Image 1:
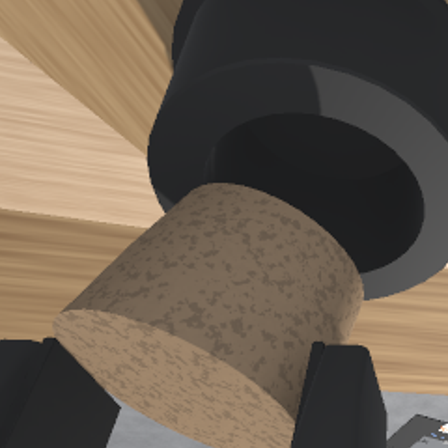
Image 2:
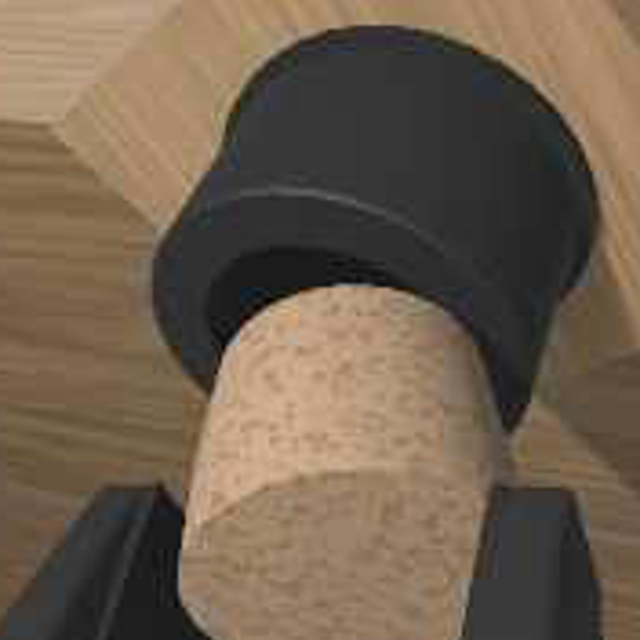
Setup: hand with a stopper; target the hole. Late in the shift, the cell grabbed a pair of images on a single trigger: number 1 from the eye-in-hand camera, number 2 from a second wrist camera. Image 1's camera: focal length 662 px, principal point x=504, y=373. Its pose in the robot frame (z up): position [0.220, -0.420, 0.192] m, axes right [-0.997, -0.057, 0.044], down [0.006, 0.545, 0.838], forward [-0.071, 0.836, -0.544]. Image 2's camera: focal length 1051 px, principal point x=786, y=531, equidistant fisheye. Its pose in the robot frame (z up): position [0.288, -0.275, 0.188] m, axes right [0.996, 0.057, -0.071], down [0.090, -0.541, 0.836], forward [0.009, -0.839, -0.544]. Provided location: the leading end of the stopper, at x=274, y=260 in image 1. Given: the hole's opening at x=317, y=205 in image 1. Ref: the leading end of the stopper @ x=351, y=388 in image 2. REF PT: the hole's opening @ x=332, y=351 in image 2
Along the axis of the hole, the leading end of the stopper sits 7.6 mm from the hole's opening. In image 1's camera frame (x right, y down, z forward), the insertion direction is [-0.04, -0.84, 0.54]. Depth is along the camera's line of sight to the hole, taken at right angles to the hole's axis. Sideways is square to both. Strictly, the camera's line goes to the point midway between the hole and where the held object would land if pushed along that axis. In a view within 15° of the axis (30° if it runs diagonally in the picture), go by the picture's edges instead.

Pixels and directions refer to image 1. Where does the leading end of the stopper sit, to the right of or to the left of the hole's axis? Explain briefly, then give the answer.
Leading end at x=274, y=260, hole at x=317, y=205
Gap along the axis ≈ 7.6 mm
Pushed straight in, it lands at x=281, y=221
Its miss has a component of 32.8 px to the left
Scale that way ≈ 7.35 px/mm
Offset = 32.8 / 7.35 = 4.5 mm
=> Left
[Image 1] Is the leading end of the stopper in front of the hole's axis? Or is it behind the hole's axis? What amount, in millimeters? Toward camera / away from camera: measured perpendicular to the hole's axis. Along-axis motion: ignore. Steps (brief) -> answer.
Image 1: leading end at x=274, y=260, hole at x=317, y=205
Image 2: leading end at x=351, y=388, hole at x=332, y=351
Let g be the gap along the axis, d the offset away from image 1's camera, and s the offset to the right in image 1
s ≈ -4.5 mm
In image 1 it looks 8.6 mm out along the axis: 0.7 g + 0.72 d + 0.02 s = 8.6
In image 2 it looks 2.6 mm out along the axis: 0.8 g - 0.58 d + 0.14 s = 2.6
Solving: g = 7.5 mm, d = 4.8 mm
=> Behind, 4.8 mm
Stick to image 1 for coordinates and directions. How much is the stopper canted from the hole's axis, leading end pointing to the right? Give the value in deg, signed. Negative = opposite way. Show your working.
Leading end at x=274, y=260
20 mm back along its center line: x=197, y=375
If it were straight, that would be at x=250, y=381
The difference has a component of 55.5 px to the left
At about 8.74 px/mm, that's 55.5 / 8.74 = 6.4 mm
Its back end leans asin(6.4 / 20) = 19° that way, so its leading end points to the right
=> 19
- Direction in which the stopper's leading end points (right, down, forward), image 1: [0.30, -0.80, 0.52]
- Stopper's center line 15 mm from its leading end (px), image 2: x=354, y=511
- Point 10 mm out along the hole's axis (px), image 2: x=301, y=425
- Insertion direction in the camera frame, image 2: [0.07, -0.84, 0.54]
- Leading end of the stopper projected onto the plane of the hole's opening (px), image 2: x=374, y=332
